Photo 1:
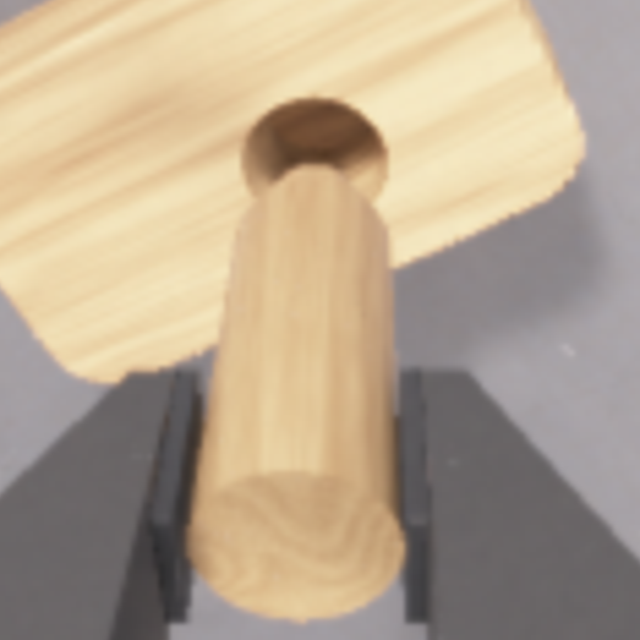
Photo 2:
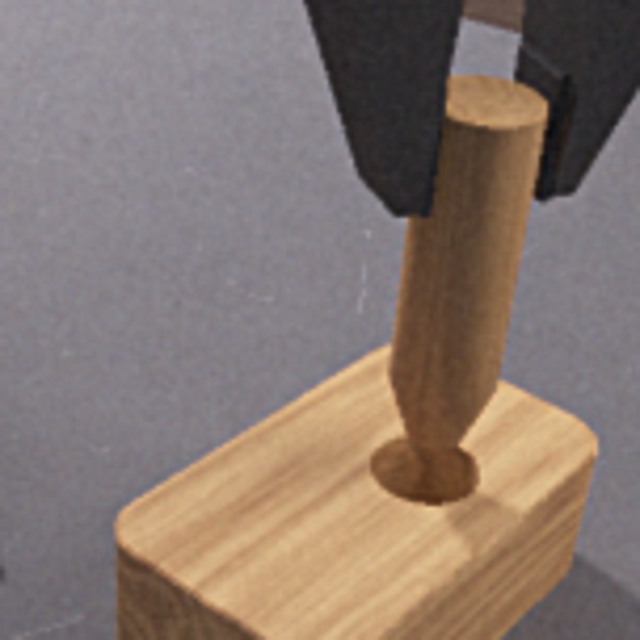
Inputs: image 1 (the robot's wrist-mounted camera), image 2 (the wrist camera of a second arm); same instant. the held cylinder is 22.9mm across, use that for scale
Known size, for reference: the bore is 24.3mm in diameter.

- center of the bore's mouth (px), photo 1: (315, 164)
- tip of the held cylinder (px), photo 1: (315, 202)
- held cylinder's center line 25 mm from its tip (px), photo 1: (309, 290)
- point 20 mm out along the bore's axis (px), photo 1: (311, 226)
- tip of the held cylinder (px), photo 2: (434, 430)
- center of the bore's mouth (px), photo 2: (425, 469)
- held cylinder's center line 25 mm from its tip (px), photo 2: (449, 332)
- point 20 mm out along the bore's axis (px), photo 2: (436, 394)
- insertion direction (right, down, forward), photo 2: [-0.12, 0.82, 0.56]
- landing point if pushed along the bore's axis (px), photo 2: (428, 471)
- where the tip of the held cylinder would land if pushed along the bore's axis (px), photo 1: (317, 168)
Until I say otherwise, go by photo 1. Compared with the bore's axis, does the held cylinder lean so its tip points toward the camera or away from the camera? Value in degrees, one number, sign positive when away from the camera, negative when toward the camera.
0
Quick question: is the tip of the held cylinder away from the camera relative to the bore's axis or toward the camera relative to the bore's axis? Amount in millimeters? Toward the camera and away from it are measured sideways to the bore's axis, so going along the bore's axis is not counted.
1 mm away
